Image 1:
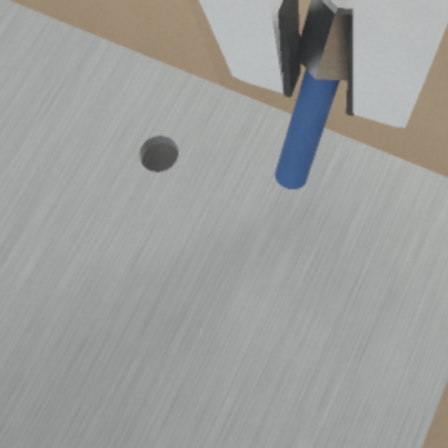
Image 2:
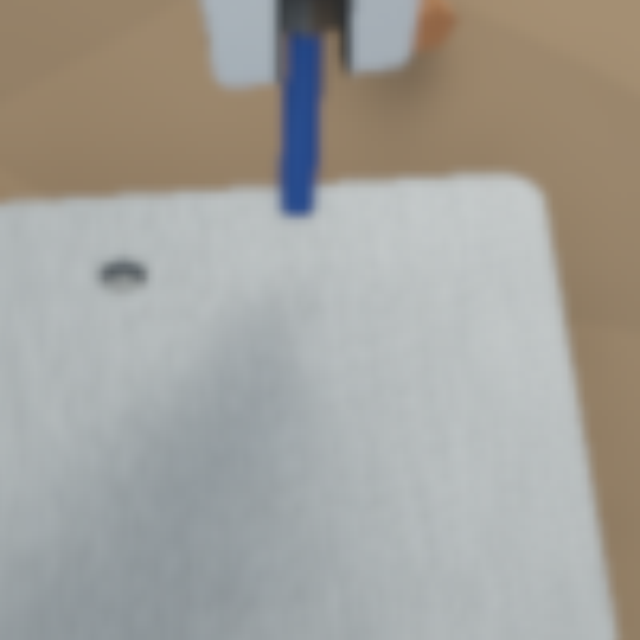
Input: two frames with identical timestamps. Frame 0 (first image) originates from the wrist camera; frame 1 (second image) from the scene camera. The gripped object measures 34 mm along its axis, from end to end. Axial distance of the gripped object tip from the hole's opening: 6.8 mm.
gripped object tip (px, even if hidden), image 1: (290, 179)
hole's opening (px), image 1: (158, 153)
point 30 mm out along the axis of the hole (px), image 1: (125, 52)
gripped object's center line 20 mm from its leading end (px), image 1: (322, 77)
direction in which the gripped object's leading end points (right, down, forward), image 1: [-0.22, 0.69, 0.69]
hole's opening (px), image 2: (122, 276)
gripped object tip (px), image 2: (296, 213)
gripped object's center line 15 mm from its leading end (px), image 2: (302, 90)
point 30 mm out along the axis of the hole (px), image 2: (114, 81)
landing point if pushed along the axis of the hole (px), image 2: (297, 256)
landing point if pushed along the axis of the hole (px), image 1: (291, 197)
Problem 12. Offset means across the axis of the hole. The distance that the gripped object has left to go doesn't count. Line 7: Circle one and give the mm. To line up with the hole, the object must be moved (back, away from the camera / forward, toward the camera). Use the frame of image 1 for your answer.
Back, away from the camera, 11.0 mm
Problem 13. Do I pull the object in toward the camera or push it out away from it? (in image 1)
Push it out away from the camera, 11.0 mm.
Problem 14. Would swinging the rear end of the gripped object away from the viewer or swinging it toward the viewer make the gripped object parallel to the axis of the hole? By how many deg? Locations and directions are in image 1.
14.0° toward
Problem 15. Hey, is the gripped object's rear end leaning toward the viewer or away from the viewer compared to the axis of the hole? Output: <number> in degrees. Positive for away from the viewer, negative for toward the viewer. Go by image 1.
14.0
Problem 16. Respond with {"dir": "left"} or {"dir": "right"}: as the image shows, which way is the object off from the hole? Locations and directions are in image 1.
{"dir": "right"}
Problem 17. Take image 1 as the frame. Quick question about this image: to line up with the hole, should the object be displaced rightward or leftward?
It should be displaced leftward.
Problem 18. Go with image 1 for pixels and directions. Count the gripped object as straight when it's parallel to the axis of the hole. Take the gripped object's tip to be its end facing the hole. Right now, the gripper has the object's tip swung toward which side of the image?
Left
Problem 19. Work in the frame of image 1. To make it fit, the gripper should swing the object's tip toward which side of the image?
Right
